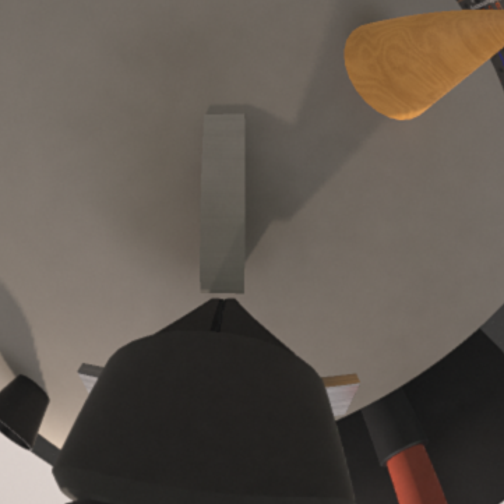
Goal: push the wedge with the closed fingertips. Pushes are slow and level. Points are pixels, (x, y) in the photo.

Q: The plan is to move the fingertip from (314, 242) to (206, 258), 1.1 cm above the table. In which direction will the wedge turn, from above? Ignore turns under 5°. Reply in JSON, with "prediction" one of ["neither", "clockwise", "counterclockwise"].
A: {"prediction": "clockwise"}
